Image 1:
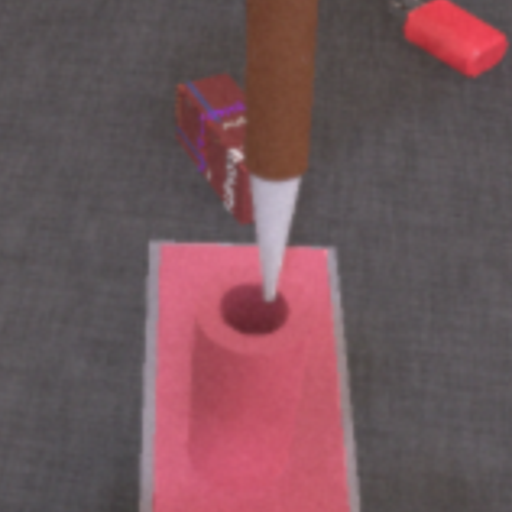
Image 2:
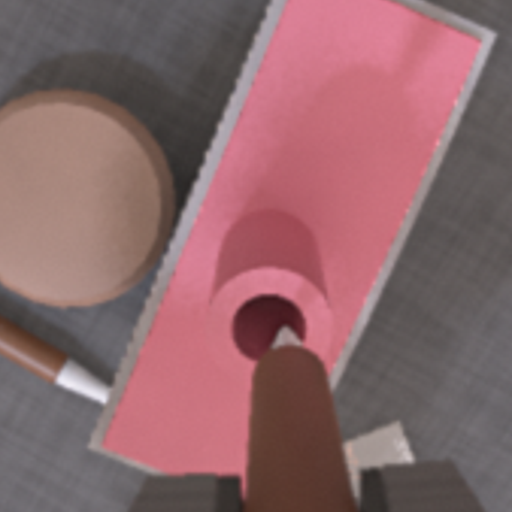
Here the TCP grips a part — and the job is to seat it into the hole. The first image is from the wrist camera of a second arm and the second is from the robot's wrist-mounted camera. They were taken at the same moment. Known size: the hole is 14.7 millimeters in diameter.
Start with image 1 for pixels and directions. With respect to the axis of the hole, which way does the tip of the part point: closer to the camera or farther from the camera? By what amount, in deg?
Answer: 6° closer
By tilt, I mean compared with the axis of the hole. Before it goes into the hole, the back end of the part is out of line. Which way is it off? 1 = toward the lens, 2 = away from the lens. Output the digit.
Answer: 2
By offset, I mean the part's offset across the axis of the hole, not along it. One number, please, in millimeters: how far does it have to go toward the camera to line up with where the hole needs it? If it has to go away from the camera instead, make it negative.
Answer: +2 mm
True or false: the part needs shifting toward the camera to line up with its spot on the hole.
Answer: True
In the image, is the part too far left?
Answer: No
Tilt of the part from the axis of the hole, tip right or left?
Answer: right
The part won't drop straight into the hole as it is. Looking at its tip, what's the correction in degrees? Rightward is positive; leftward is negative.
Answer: -3°
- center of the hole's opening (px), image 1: x=254, y=308
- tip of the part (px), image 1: x=269, y=297
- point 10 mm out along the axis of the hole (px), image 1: x=258, y=276
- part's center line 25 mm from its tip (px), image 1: x=273, y=200
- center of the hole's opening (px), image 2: x=268, y=329
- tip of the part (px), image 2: x=285, y=332
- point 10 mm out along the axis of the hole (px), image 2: x=268, y=347
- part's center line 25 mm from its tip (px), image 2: x=288, y=366
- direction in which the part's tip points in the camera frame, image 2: [0.05, -0.06, 1.00]
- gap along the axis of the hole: 2 mm
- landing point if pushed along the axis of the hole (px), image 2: x=285, y=328
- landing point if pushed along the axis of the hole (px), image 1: x=268, y=304
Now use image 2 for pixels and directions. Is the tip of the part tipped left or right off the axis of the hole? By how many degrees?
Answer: 0°
